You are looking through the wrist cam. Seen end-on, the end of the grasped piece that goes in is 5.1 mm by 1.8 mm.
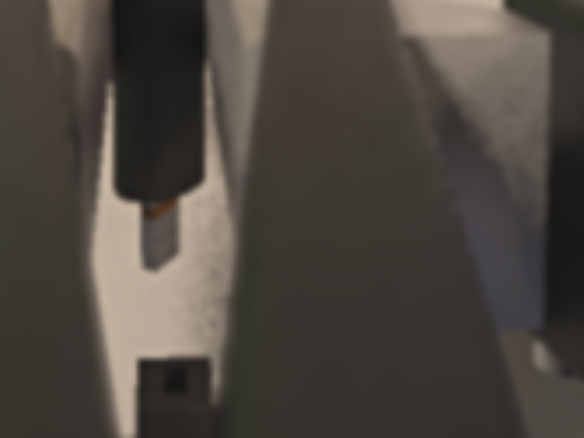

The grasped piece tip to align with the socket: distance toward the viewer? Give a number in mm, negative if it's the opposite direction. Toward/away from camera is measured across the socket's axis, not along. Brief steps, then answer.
Tip at [161, 261], socket at [174, 380]
Gap along the axis ≈ 10.1 mm
Pushed straight in, it lands at [162, 356]
Its miss has a component of 23.5 px away from the viewer
Scale that way ≈ 4.69 px/mm
Offset = 23.5 / 4.69 = 5.0 mm
Answer: +5.0
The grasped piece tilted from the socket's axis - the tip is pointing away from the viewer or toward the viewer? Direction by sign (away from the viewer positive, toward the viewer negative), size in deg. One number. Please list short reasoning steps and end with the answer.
Tip at [161, 261]
20 mm back along its center line: [159, 69]
If it were straight, that would be at [157, 66]
The difference has a component of 2.7 px toward the viewer
At about 2.73 px/mm, that's 2.7 / 2.73 = 1.0 mm
Its rear end leans asin(1.0 / 20) = 3° that way, so its tip points away from the viewer
Answer: +3
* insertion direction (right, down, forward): [0.01, 0.99, 0.15]
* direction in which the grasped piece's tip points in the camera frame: [0.00, 0.98, 0.20]
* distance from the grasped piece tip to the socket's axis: 5.1 mm
